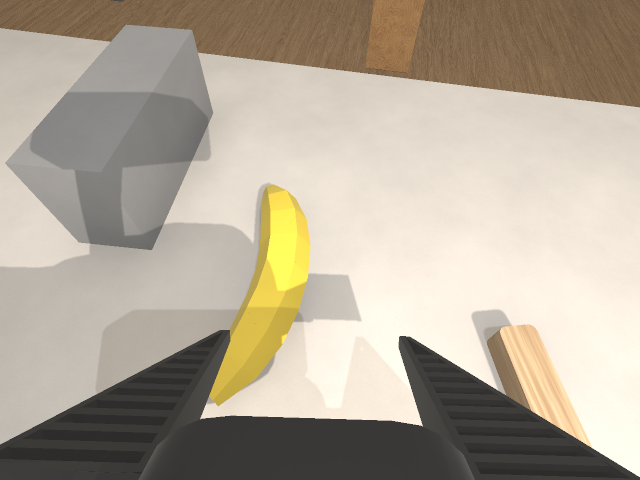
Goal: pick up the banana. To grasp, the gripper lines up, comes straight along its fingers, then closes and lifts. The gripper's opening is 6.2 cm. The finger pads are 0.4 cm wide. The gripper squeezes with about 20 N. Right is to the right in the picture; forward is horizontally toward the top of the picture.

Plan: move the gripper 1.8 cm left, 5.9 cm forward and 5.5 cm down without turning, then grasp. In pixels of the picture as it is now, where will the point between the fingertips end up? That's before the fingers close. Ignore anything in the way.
(283, 272)

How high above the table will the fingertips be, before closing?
0.4 cm

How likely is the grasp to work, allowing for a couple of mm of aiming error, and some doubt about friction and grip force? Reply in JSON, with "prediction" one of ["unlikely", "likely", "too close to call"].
{"prediction": "likely"}
